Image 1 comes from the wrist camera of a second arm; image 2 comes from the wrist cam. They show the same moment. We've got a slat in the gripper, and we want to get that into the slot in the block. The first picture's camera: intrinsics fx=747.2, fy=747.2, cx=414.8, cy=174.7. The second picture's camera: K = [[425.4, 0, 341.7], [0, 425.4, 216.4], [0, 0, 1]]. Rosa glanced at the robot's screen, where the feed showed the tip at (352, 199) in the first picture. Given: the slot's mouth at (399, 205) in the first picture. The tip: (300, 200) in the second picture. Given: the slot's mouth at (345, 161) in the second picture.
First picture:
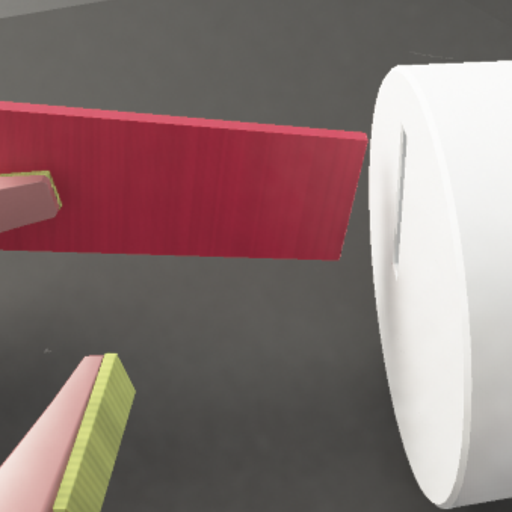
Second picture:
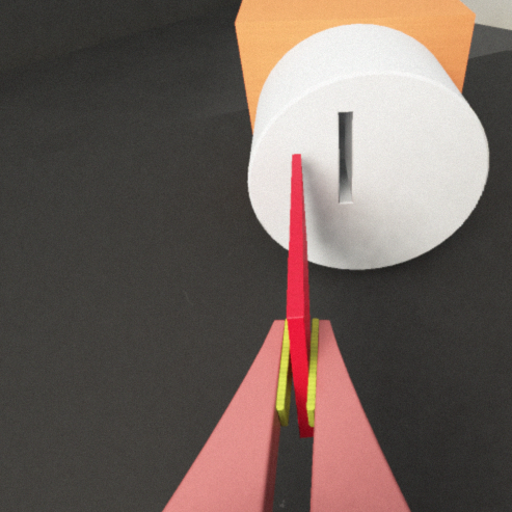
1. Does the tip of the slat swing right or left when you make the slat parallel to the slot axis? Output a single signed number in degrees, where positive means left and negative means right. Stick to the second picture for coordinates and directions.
-1
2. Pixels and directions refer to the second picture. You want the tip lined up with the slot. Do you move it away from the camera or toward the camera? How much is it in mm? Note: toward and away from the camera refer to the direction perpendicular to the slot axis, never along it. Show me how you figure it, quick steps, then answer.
The second picture: tip at (300, 200), slot at (345, 161)
The first picture: tip at (352, 199), slot at (399, 205)
Let g be the gap along the axis, d the offset away from the second picture's camera, and s the offset to the right in the second picture
s ≈ -21.1 mm
In the second picture it looks 13.0 mm out along the axis: 0.55 g + 0.83 d + 0.09 s = 13.0
In the first picture it looks 13.2 mm out along the axis: 0.98 g + 0.11 d - 0.15 s = 13.2
Solving: g = 8.9 mm, d = 12.1 mm
=> toward, 12.1 mm
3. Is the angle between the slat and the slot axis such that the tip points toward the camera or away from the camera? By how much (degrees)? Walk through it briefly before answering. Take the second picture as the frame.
Tip at (300, 200)
50 mm back along its center line: (300, 272)
If it were straight, that would be at (302, 291)
The difference has a component of 17.3 px toward the camera
At about 2.0 px/mm, that's 17.3 / 2.0 = 8.6 mm
Its back end leans asin(8.6 / 50) = 10° that way, so its tip points away from the camera
=> away, 10°
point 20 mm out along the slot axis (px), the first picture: (321, 212)
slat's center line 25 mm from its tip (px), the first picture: (263, 194)
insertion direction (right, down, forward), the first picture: [0.97, -0.07, 0.21]
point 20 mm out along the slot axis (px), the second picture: (350, 189)
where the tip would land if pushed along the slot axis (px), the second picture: (299, 188)
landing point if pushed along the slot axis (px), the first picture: (382, 197)
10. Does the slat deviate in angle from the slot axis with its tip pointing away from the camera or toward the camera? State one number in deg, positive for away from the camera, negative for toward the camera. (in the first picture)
6
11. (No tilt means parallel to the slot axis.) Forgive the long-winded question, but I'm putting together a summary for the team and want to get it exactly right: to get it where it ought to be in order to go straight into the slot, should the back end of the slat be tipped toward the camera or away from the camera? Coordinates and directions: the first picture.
Away
